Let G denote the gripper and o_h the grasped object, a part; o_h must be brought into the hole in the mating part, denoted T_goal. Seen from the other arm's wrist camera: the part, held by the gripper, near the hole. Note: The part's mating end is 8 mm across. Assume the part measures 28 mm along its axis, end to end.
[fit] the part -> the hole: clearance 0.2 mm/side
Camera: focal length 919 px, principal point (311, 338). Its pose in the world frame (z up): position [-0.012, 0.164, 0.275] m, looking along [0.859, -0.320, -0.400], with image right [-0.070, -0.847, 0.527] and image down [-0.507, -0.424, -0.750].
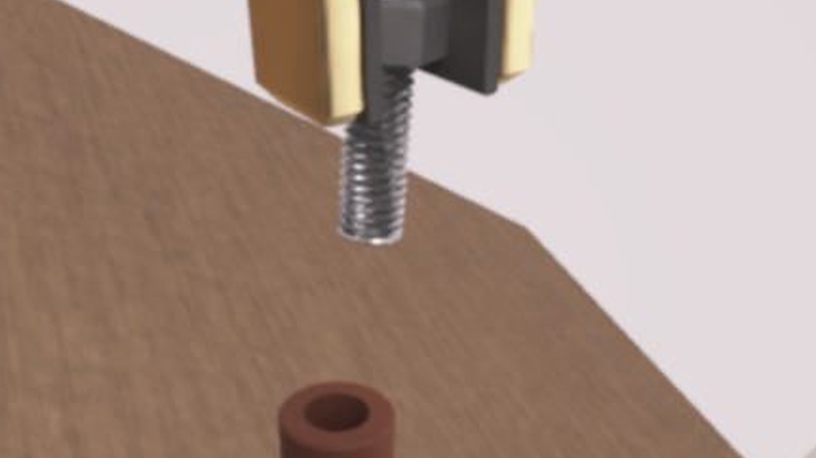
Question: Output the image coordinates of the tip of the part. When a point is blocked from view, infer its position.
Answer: (369, 233)

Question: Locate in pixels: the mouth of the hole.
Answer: (336, 412)

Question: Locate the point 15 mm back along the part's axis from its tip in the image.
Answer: (378, 110)

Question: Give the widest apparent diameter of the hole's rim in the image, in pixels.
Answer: 66

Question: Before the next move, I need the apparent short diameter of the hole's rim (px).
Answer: 38

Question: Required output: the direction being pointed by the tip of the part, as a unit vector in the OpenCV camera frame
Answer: [-0.03, 0.88, 0.47]

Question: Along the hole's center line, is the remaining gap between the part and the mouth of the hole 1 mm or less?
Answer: no

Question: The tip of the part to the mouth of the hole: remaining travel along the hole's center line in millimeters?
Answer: 20.6 mm

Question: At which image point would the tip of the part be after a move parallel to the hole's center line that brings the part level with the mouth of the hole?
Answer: (369, 375)

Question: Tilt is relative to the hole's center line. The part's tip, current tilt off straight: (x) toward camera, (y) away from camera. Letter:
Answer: x

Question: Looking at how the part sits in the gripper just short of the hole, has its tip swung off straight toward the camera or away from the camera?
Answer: Its tip has swung 3° toward the camera.

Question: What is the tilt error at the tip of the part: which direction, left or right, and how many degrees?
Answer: Left, 3°

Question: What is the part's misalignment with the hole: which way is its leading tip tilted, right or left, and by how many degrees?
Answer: Left, 3 degrees

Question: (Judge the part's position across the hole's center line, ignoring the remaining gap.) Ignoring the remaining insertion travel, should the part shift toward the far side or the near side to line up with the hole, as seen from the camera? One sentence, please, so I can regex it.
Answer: It should shift toward the near side.

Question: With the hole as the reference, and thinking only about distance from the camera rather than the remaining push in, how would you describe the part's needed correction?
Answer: Closer to the camera

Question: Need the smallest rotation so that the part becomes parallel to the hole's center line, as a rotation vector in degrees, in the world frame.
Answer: [-4, -2, 1]

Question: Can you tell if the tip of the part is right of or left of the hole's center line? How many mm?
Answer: 4.2 mm right

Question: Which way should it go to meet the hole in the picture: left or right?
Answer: Left

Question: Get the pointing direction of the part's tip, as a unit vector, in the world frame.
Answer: [-0.05, -0.50, -0.87]

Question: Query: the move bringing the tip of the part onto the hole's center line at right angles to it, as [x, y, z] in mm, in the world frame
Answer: [-7.9, 4.2, -2.8]
